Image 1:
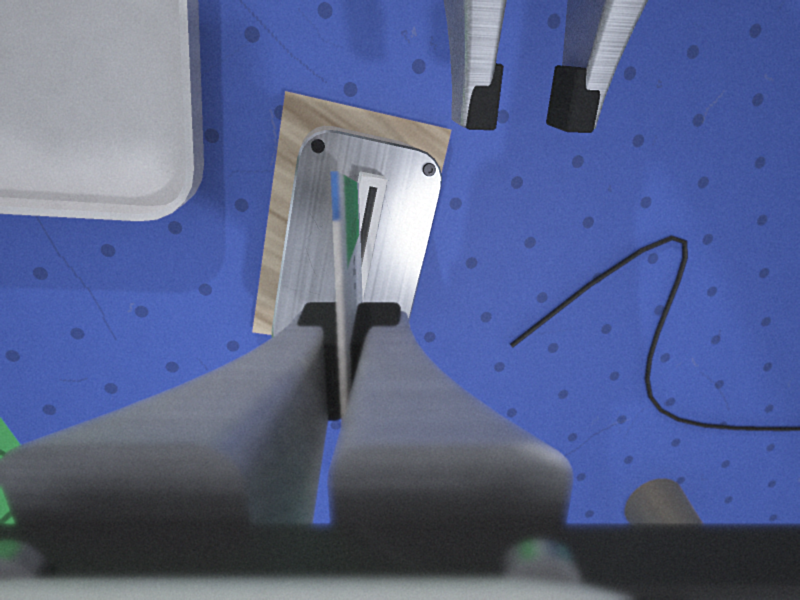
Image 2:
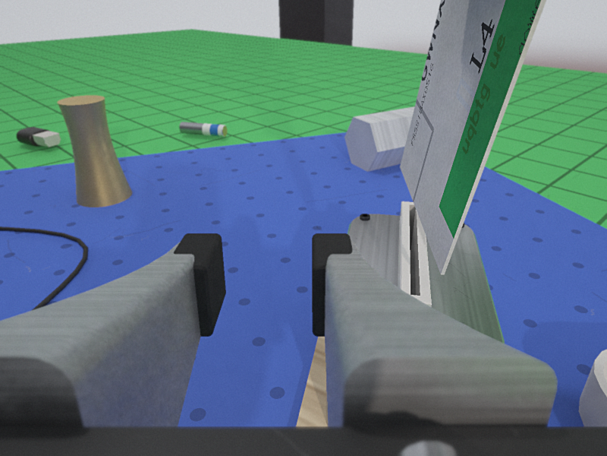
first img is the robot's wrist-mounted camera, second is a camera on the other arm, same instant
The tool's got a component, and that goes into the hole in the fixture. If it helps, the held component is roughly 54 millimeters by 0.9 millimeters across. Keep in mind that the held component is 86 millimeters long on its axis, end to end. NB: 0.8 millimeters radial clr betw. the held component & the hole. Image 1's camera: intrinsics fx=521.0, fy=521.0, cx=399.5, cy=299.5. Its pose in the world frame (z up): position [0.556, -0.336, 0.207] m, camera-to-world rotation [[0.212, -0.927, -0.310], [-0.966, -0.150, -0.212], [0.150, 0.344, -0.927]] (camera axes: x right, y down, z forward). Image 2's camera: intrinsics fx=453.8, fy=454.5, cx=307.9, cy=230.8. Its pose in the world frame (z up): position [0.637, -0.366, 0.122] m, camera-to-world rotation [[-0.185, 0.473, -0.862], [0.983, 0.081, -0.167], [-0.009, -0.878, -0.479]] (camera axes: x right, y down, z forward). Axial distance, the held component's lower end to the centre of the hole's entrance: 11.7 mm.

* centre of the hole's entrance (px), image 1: (356, 275)
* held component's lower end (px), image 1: (360, 278)
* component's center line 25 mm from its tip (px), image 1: (357, 294)
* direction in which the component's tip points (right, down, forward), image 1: [-0.05, -0.20, 0.98]
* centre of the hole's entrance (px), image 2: (413, 242)
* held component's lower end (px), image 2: (418, 212)
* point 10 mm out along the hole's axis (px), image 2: (417, 213)
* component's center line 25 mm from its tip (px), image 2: (441, 134)
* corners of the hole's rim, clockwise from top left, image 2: (409, 204), (416, 205), (420, 295), (410, 294)
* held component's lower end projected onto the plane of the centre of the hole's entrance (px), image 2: (414, 246)
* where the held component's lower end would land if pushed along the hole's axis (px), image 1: (357, 266)
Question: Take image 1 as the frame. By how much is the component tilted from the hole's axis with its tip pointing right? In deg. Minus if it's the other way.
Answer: 4
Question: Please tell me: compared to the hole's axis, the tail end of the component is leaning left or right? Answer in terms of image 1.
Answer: left
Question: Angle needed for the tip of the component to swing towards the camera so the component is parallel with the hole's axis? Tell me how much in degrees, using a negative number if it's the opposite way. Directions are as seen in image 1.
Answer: 10
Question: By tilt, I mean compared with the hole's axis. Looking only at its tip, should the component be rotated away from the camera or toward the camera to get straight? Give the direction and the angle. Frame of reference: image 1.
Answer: Toward the camera, 10°
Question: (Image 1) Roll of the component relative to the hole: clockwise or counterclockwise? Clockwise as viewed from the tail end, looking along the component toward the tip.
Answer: counterclockwise
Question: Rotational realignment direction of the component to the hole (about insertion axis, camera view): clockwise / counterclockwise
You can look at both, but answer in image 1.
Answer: clockwise
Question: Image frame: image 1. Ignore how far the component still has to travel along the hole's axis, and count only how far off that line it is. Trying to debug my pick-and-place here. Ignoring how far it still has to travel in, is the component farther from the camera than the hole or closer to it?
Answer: Closer
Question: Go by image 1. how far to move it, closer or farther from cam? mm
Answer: farther, 3 mm
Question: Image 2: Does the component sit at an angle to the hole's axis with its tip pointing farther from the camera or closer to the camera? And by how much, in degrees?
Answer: 7° farther
